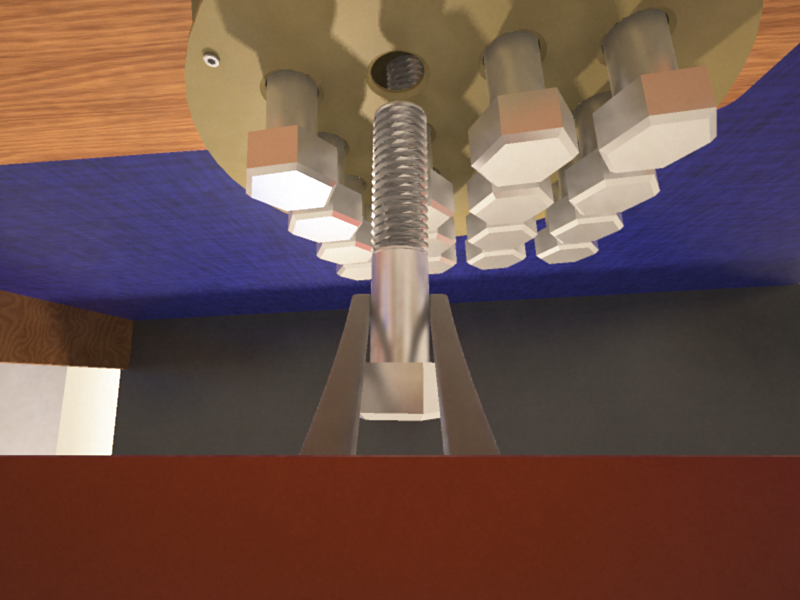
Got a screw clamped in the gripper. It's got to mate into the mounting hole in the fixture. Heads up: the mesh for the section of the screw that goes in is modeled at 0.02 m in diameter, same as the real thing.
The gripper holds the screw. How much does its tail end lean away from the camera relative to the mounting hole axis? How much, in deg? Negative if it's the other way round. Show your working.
Tip at (400, 117)
50 mm back along its center line: (400, 247)
If it were straight, that would be at (406, 246)
The difference has a component of 1.3 px further from the camera
At about 1.01 px/mm, that's 1.3 / 1.01 = 1.3 mm
Its tail end leans asin(1.3 / 50) = 1° that way, so its tip points nearer to the camera
Answer: +1

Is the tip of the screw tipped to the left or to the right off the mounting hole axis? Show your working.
Tip at (400, 117)
50 mm back along its center line: (400, 247)
If it were straight, that would be at (406, 246)
The difference has a component of 6.8 px to the left
At about 2.92 px/mm, that's 6.8 / 2.92 = 2.3 mm
Its tail end leans asin(2.3 / 50) = 3° that way, so its tip points to the right
Answer: right

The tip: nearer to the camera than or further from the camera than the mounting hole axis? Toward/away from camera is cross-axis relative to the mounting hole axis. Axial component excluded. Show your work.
Tip at (400, 117), mounting hole at (397, 76)
Gap along the axis ≈ 18.7 mm
Pushed straight in, it lands at (397, 74)
Its miss has a component of 2.6 px nearer to the camera
Scale that way ≈ 2.04 px/mm
Offset = 2.6 / 2.04 = 1.3 mm
Answer: nearer

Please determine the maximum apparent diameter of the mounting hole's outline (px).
54

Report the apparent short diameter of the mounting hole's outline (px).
41

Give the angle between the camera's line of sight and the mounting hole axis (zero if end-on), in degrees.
48

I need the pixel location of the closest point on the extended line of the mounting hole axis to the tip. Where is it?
(399, 119)
